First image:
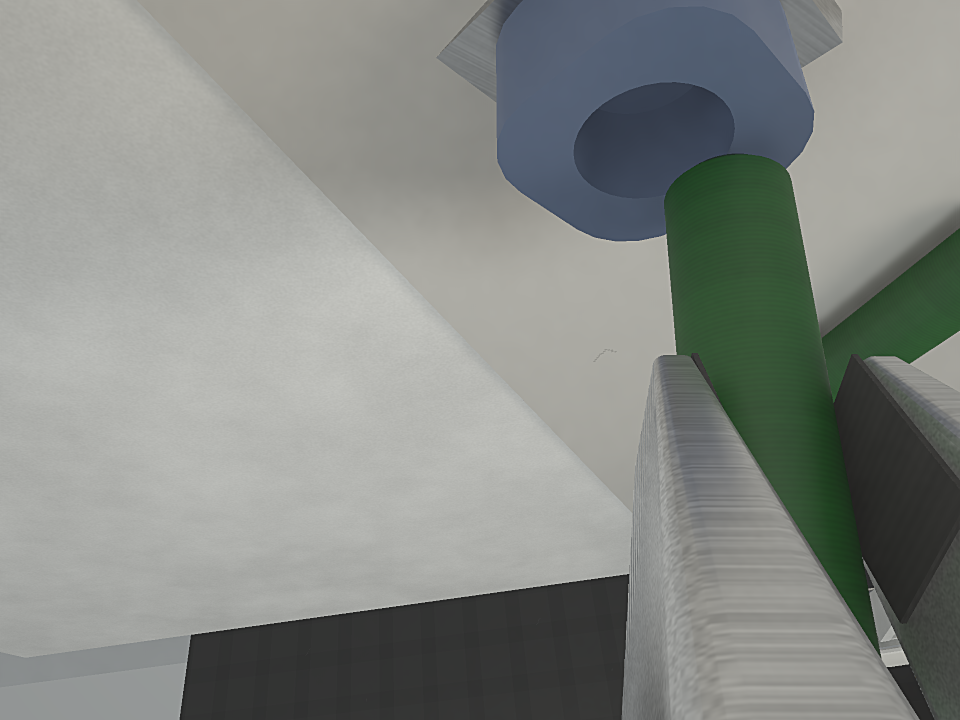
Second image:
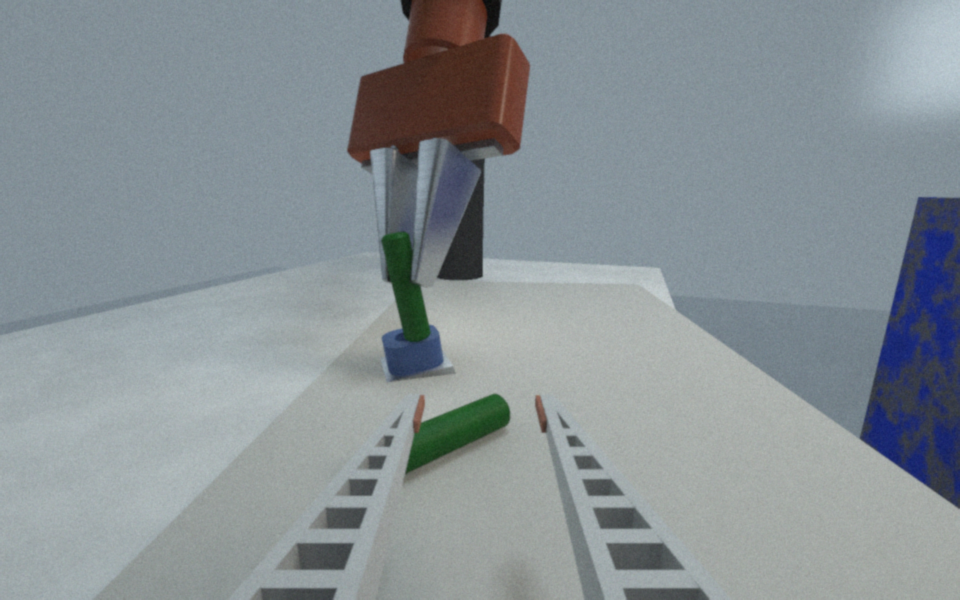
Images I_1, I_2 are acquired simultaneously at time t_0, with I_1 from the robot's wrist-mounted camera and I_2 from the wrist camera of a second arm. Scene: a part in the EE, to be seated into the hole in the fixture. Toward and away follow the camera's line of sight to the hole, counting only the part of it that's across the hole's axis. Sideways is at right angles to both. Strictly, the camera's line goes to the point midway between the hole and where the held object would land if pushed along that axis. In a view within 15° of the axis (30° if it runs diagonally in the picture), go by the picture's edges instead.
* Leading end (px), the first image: (724, 186)
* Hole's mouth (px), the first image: (652, 146)
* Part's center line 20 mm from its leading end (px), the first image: (740, 303)
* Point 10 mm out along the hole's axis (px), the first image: (660, 201)
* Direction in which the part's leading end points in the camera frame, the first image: [0.05, -0.90, 0.44]
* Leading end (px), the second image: (418, 338)
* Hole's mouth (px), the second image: (410, 335)
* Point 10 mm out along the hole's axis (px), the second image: (408, 321)
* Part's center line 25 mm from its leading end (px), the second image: (410, 302)
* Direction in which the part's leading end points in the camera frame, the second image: [0.17, 0.94, 0.28]
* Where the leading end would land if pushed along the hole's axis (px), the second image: (418, 340)
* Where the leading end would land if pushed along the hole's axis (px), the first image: (723, 177)
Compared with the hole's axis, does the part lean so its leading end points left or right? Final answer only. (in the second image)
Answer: Right
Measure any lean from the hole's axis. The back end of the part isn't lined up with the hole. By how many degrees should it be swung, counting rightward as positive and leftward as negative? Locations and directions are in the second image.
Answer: +3°
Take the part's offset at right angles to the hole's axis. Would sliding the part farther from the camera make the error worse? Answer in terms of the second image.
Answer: No
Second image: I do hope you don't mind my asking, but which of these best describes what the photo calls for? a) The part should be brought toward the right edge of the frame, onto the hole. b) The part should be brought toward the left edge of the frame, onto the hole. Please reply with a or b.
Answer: b
